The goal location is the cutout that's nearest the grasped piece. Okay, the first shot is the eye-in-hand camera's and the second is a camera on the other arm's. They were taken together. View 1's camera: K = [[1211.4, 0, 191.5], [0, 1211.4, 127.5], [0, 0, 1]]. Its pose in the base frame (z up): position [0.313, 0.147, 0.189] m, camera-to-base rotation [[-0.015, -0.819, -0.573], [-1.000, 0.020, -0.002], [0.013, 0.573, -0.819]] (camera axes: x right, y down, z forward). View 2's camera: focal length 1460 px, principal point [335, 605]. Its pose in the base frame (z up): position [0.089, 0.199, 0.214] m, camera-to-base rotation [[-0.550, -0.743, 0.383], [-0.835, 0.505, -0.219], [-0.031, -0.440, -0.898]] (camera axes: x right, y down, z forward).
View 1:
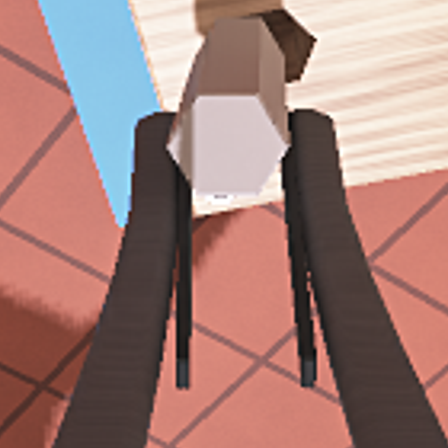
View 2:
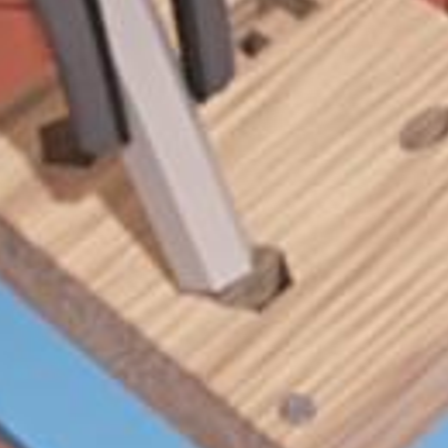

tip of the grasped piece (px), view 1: [239, 55]
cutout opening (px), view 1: [267, 50]
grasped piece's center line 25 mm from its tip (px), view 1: [234, 91]
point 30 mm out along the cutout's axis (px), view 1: [282, 172]
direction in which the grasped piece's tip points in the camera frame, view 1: [0.06, -0.24, 0.97]
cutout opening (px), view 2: [247, 276]
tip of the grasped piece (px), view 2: [217, 269]
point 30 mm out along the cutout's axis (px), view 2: [229, 133]
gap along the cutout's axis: 3.4 mm
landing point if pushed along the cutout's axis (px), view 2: [220, 283]
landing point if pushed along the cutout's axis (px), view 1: [238, 43]
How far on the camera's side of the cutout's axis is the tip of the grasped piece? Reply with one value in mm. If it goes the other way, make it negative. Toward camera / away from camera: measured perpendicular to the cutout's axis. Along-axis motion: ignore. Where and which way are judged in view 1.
+1.7
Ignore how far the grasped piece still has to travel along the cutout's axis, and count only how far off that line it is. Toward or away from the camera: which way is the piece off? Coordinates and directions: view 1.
Toward the camera
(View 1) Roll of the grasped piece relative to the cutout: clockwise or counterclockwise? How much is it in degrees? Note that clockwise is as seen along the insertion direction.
12° clockwise
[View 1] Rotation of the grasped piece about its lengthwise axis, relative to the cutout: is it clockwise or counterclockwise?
clockwise
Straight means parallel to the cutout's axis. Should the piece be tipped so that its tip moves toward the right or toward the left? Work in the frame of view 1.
Its tip should move toward the left.
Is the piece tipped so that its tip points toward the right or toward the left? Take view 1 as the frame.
Its tip points toward the right.
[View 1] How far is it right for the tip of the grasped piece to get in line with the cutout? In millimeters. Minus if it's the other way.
+4.1
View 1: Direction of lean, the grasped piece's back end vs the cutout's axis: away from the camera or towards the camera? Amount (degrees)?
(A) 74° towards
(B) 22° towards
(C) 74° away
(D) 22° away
B
